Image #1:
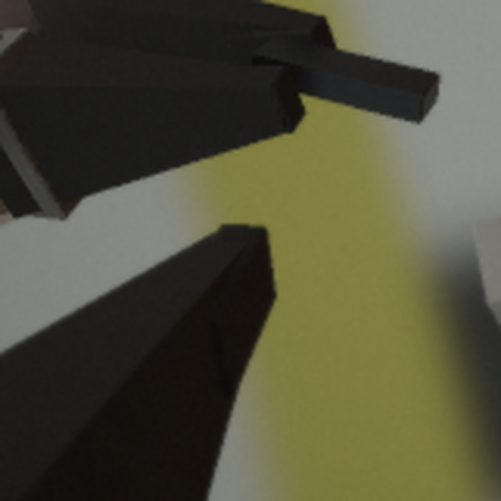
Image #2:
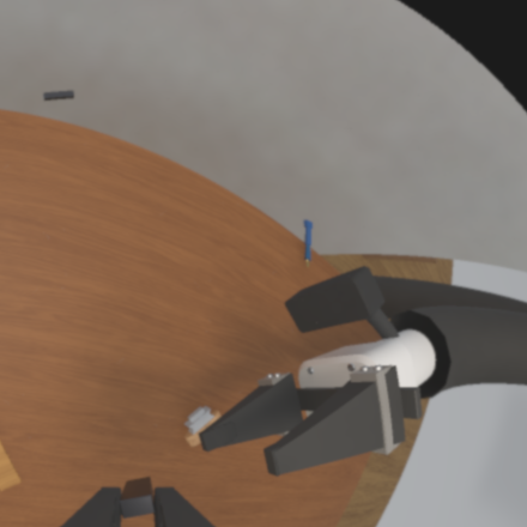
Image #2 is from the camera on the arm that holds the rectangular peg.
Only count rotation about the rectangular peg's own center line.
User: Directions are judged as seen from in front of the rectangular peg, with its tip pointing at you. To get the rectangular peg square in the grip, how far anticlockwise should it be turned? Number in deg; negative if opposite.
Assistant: 12
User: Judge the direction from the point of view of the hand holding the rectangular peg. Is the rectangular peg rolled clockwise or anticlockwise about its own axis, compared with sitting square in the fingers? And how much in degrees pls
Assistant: 12 degrees anticlockwise
